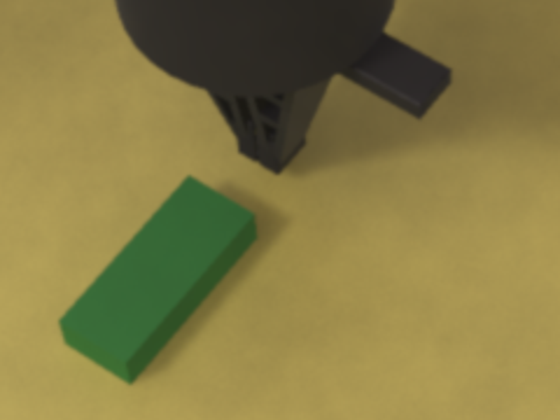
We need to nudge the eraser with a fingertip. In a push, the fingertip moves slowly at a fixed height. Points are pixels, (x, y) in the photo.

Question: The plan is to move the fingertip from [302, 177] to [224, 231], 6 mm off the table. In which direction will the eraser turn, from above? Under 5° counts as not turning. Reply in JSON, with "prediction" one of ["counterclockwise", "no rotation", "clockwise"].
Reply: {"prediction": "no rotation"}
